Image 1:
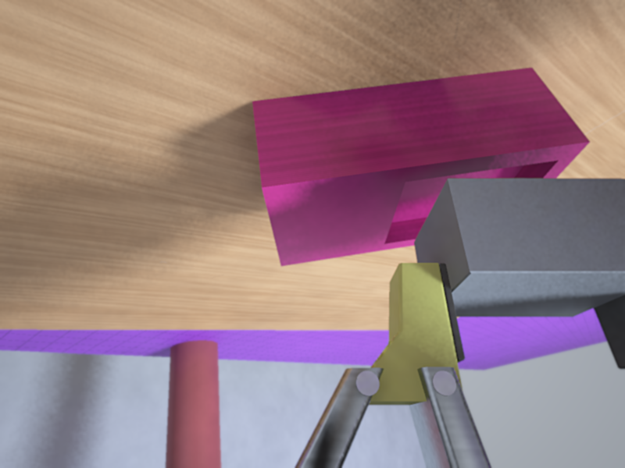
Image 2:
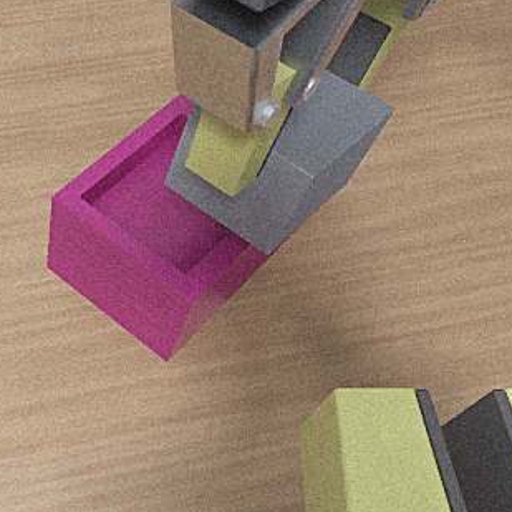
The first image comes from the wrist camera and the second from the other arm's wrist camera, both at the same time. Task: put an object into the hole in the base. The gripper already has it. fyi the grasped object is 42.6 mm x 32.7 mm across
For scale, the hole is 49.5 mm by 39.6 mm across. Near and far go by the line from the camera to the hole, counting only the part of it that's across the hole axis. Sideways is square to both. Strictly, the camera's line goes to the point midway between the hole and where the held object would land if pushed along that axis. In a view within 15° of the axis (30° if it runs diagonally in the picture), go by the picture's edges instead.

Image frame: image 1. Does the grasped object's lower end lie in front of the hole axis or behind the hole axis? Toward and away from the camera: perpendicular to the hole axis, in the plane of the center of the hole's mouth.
In front
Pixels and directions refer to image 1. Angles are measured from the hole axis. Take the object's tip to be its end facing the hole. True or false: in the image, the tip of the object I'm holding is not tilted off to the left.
True
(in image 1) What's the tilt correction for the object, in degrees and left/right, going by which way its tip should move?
8° left
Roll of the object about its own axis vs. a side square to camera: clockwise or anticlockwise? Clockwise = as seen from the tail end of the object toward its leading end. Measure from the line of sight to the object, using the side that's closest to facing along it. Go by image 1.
Clockwise
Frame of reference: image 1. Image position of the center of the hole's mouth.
x=460, y=207
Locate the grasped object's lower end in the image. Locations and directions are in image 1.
x=503, y=214
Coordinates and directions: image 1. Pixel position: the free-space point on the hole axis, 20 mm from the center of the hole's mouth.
x=483, y=257
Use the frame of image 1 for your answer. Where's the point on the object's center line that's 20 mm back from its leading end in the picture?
x=524, y=280
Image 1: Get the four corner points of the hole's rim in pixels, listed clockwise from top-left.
x=405, y=182, x=559, y=160, x=501, y=225, x=384, y=244
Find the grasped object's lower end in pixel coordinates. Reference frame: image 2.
x=257, y=184
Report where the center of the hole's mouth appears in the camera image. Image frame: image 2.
x=183, y=187
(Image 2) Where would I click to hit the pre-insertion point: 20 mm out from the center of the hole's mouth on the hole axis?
x=199, y=137
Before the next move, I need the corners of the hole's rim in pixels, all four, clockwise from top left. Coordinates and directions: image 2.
x=79, y=196, x=181, y=113, x=285, y=178, x=185, y=274
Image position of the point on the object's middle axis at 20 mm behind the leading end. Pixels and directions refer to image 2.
x=289, y=122
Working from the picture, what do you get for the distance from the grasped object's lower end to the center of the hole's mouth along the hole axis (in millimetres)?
16.0 mm
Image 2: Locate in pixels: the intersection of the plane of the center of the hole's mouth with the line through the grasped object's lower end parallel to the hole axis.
x=240, y=222
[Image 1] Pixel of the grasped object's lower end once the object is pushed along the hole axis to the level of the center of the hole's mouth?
x=480, y=171
